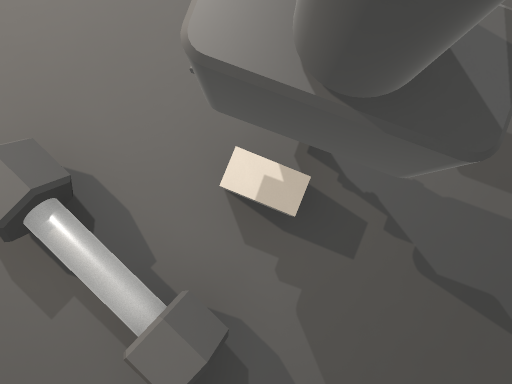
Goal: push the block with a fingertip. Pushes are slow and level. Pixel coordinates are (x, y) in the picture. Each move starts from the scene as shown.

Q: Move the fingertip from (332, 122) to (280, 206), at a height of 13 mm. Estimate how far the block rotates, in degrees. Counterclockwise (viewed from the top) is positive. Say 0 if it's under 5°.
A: -50

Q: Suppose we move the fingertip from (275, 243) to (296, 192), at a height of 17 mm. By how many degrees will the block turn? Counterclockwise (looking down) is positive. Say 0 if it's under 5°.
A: 40

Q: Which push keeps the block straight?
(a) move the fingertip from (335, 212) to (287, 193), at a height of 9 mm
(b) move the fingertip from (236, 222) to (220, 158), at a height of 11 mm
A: (a)

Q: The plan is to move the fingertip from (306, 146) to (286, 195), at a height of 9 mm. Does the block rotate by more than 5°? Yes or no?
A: Yes

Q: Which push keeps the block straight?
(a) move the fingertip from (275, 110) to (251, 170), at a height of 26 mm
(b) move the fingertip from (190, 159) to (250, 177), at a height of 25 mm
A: (b)
